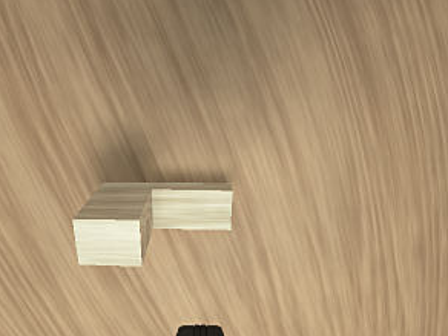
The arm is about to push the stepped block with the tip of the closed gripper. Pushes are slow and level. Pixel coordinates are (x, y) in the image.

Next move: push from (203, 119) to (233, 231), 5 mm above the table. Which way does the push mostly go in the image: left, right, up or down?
down

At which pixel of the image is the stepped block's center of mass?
(139, 215)

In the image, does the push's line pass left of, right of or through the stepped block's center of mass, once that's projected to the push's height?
Right of it

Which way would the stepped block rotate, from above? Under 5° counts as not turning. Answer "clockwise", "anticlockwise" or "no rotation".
clockwise
